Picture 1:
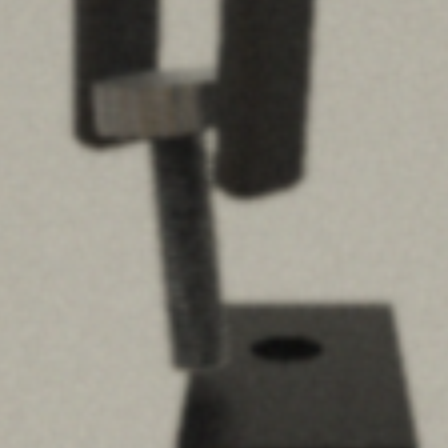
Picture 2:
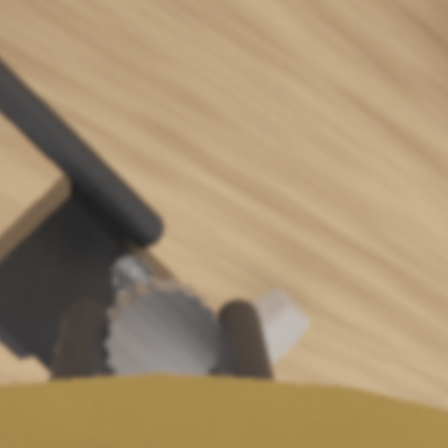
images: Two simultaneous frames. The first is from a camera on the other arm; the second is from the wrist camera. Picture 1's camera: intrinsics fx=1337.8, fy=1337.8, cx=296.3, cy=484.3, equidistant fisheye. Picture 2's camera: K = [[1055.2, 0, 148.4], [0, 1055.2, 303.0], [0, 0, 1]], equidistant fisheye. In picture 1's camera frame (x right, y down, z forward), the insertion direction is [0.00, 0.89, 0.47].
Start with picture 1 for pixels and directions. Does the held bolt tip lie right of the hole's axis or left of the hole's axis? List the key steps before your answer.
Leading end at [199, 363], hole at [286, 348]
Gap along the axis ≈ 1.9 mm
Pushed straight in, it lands at [200, 381]
Its miss has a component of 86.2 px left
Scale that way ≈ 10.1 px/mm
Offset = 86.2 / 10.1 = 8.5 mm
=> Left
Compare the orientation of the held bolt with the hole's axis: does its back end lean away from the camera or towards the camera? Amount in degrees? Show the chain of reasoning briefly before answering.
Leading end at [199, 363]
20 mm back along its center line: [179, 158]
If it were straight, that would be at [194, 160]
The difference has a component of 3.7 px away from the camera
At about 2.63 px/mm, that's 3.7 / 2.63 = 1.4 mm
Its back end leans asin(1.4 / 20) = 4° that way, so its leading end points towards the camera
=> 4 degrees away
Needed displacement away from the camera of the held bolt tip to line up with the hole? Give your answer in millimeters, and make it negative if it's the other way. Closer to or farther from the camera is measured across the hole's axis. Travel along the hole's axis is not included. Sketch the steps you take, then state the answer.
Picture 1: leading end at [199, 363], hole at [286, 348]
Picture 2: leading end at [130, 274], hole at [128, 344]
Let g be the gap along the axis, d the offset away from picture 1's camera, and s the offset to the right in picture 1
s ≈ -8.5 mm
In picture 1 it looks -1.4 mm out along the axis: 0.93 g + 0.37 d + 0.01 s = -1.4
In picture 2 it looks 1.6 mm across the axis (right is positive): 0.63 d - 0.78 s = 1.6
Solving: g = 1.8 mm, d = -8.0 mm
=> 8.0
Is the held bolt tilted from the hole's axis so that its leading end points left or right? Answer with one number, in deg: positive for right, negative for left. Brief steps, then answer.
Leading end at [199, 363]
20 mm back along its center line: [179, 158]
If it were straight, that would be at [194, 160]
The difference has a component of 15.2 px left
At about 11.0 px/mm, that's 15.2 / 11.0 = 1.4 mm
Its back end leans asin(1.4 / 20) = 4° that way, so its leading end points right
=> 4
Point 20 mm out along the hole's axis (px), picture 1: [285, 157]
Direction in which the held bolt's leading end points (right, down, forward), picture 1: [0.07, 0.91, 0.40]
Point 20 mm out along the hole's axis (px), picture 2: [136, 400]
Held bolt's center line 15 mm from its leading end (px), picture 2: [147, 309]
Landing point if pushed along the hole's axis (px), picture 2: [130, 270]
